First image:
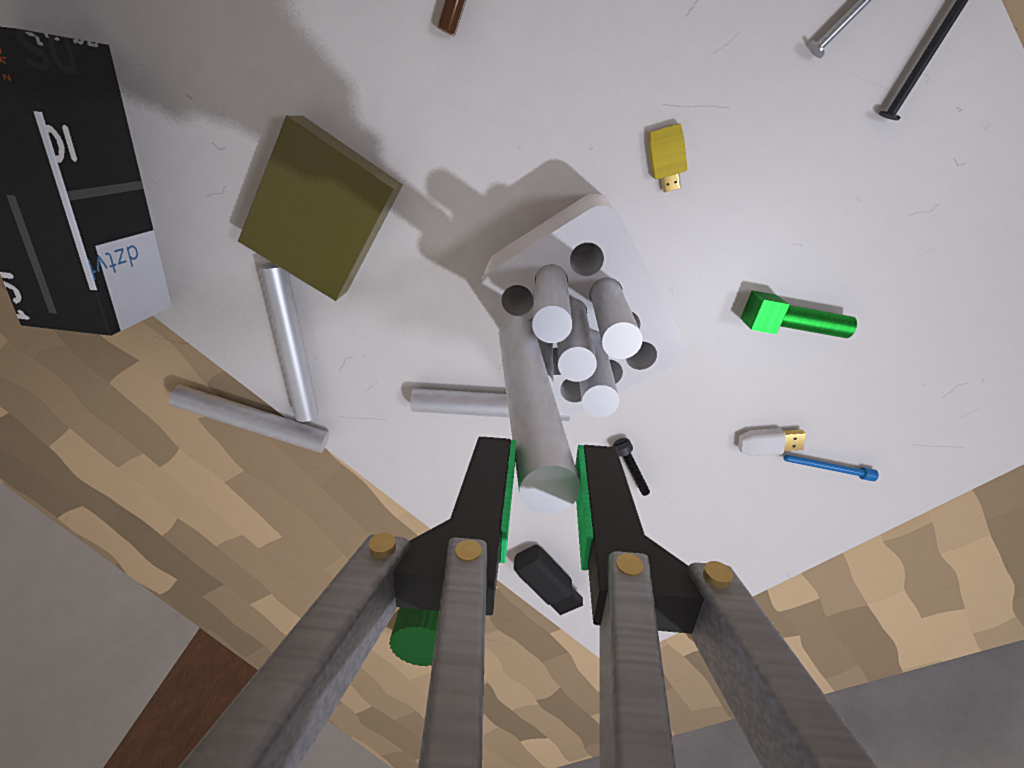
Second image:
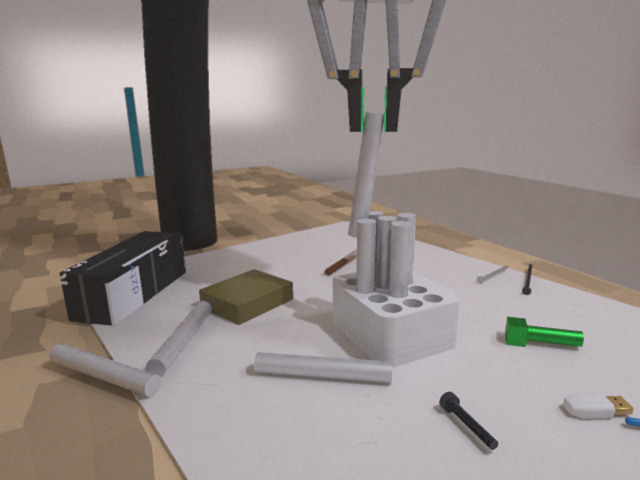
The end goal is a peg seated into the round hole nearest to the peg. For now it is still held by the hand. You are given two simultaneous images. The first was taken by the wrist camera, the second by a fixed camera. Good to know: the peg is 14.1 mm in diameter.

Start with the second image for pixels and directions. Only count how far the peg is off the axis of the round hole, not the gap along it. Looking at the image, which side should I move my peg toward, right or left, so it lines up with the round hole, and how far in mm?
Left, 1.8 mm
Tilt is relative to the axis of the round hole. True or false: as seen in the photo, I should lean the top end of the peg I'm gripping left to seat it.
True
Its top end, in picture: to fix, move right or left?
left
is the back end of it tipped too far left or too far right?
right
